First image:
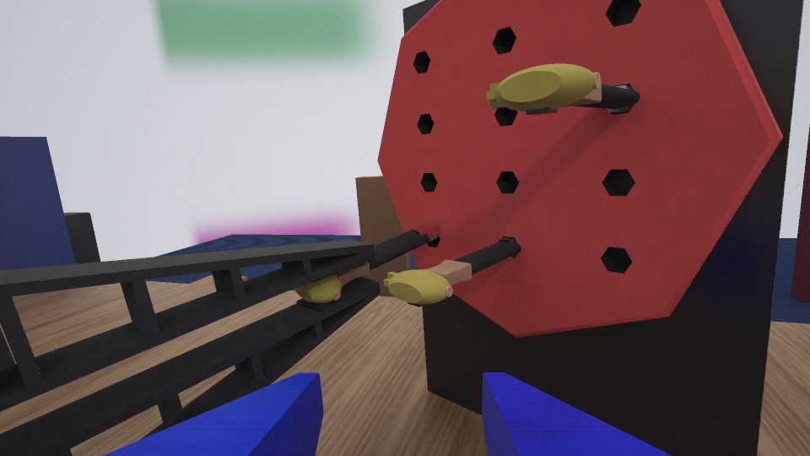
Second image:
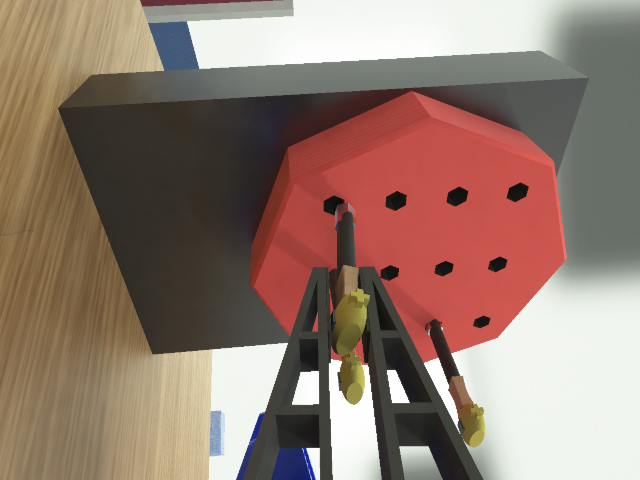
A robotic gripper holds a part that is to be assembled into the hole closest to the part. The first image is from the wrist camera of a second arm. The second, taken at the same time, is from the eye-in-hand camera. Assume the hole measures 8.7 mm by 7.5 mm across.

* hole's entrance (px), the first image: [432, 238]
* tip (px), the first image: [434, 229]
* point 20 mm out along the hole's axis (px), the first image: [398, 248]
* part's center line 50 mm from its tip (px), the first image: [332, 276]
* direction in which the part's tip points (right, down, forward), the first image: [0.70, -0.30, 0.65]
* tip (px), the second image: [344, 210]
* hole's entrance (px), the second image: [333, 205]
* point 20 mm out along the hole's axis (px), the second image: [341, 239]
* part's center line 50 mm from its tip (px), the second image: [347, 307]
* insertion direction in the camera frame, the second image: [-0.09, -0.59, 0.80]
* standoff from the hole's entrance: 0.8 mm
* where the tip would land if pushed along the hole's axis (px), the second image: [344, 209]
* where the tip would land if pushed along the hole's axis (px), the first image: [435, 229]
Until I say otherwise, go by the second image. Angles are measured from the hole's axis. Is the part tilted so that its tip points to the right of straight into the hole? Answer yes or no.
yes
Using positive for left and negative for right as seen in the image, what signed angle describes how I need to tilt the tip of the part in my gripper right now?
6.4°
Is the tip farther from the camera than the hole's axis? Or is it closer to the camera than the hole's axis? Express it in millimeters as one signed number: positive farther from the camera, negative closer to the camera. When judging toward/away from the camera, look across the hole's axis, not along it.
2.7
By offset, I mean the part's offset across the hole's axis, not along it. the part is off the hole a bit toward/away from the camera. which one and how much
away, 2.7 mm
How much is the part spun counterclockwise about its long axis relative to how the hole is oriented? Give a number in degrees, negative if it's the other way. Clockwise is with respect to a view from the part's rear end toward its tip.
-16.3
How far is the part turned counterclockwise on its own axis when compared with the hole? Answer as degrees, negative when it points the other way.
-16.3
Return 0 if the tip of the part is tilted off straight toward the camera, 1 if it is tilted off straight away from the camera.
1
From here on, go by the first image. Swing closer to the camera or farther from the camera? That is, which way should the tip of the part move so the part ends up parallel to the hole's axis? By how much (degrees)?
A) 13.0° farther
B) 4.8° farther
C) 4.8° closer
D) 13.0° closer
B
